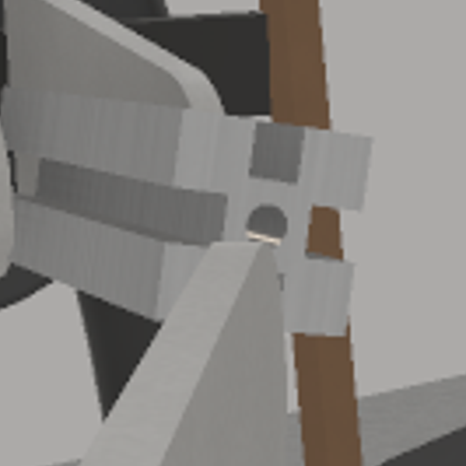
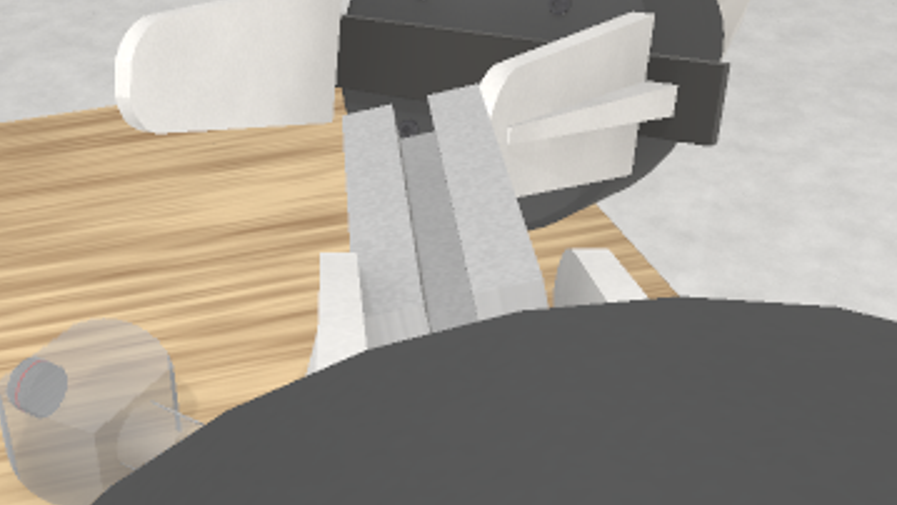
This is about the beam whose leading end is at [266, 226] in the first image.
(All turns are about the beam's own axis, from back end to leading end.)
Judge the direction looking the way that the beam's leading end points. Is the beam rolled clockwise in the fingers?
No

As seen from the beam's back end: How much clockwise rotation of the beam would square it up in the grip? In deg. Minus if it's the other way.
13

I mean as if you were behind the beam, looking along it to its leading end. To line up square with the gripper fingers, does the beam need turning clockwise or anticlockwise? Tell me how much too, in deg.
13° clockwise

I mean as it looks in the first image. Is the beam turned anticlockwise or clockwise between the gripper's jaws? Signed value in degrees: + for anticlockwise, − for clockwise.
-13
